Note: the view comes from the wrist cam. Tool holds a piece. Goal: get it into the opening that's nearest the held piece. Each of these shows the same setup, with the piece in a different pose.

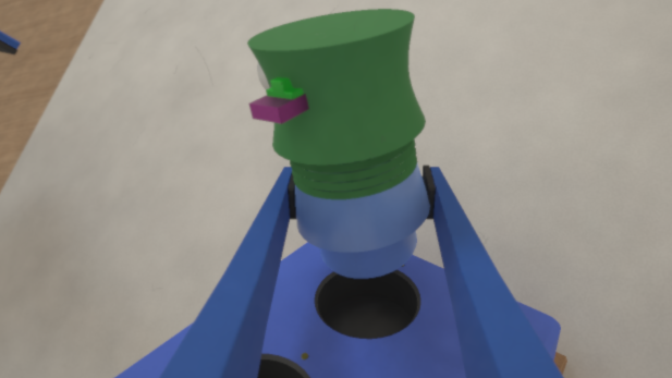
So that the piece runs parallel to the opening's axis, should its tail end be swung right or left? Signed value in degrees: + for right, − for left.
8

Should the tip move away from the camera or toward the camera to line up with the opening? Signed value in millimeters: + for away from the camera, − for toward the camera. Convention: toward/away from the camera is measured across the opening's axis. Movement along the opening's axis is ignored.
-6.4
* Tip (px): (369, 247)
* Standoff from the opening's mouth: 14.0 mm

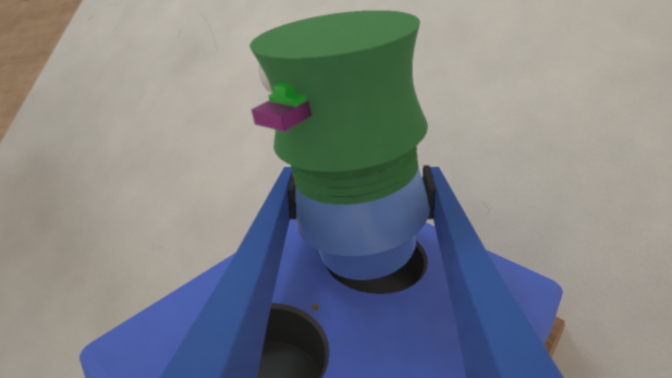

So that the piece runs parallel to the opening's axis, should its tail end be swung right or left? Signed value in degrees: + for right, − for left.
10

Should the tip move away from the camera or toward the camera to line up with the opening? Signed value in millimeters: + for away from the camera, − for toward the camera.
0.3
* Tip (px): (368, 247)
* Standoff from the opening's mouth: 3.4 mm

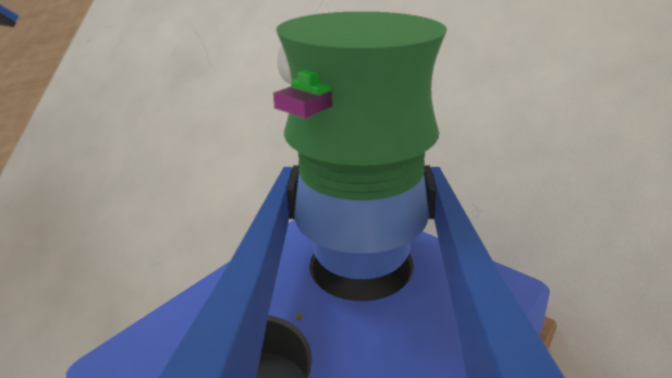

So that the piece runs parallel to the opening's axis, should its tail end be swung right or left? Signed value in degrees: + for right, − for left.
0

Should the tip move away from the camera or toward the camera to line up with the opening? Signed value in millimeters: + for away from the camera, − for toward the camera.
0.0
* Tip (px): (361, 247)
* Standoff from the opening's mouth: 6.1 mm

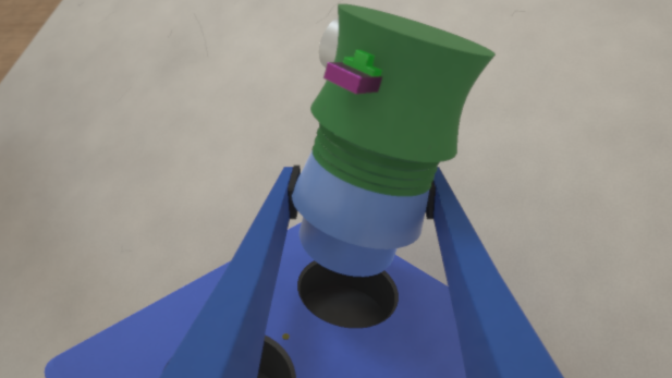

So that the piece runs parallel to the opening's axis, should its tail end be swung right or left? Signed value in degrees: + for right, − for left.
-6
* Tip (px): (345, 245)
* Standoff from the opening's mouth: 16.3 mm

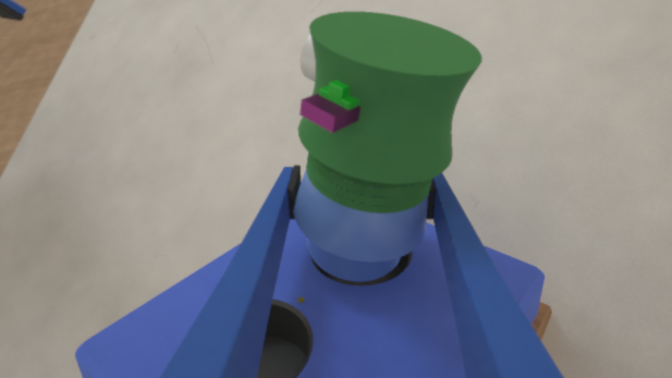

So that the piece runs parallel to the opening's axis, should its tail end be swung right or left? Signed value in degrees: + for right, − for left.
-9

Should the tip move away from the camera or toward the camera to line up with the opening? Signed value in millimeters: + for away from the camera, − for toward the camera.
3.3
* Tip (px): (353, 246)
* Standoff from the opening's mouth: 4.0 mm

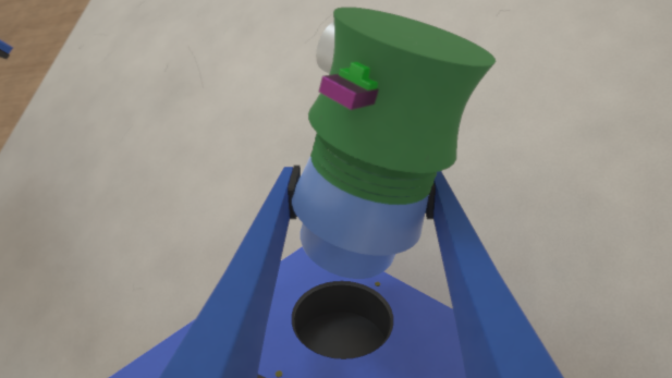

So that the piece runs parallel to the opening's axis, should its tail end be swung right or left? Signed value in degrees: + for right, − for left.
-12

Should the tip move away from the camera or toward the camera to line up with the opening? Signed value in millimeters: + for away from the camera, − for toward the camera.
-5.1
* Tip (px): (346, 245)
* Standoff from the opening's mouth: 23.8 mm

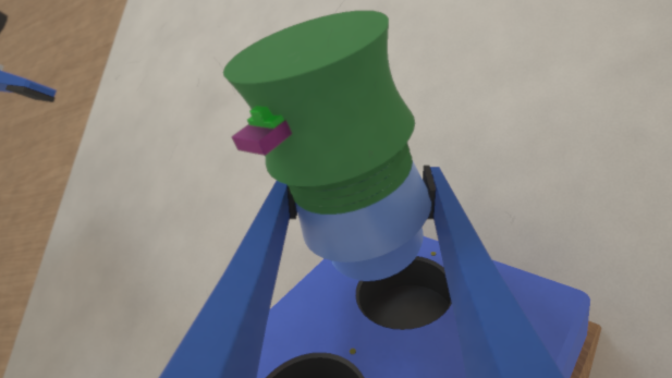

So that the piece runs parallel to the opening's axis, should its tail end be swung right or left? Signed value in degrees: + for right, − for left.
8
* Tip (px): (377, 245)
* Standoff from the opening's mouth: 19.4 mm

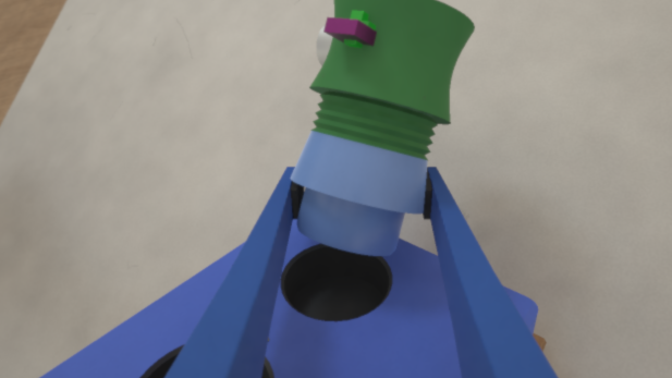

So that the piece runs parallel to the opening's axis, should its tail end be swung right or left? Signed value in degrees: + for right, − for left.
-16

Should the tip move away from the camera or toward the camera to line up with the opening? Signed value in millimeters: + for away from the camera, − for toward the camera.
-4.3
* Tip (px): (345, 239)
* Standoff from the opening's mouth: 10.3 mm
